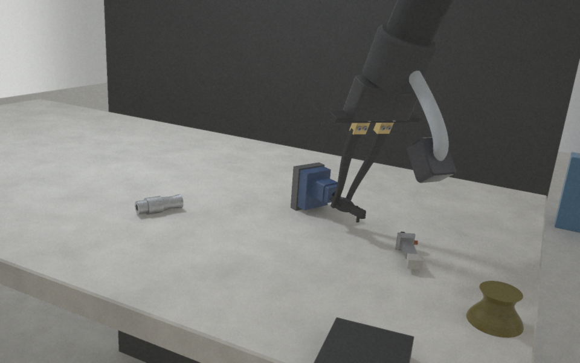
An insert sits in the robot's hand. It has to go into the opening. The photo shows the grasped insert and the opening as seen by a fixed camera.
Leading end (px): x=332, y=198
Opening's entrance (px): x=334, y=194
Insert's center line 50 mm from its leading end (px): x=356, y=211
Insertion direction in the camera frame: [-0.59, -0.30, 0.75]
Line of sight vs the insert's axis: 39°
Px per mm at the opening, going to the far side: 0.6
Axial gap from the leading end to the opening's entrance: 4 mm
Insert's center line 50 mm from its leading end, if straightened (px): x=360, y=212
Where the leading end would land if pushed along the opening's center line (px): x=330, y=197

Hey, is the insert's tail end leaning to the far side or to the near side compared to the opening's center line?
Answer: Near side

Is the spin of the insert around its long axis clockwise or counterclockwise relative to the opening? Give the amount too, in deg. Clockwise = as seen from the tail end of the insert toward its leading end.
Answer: Can't tell exactly from this view: probably between 19° clockwise and 31° counterclockwise. I'd look again from closer, or from another side.

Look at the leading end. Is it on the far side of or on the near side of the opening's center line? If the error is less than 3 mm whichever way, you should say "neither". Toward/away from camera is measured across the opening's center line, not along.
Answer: Near side
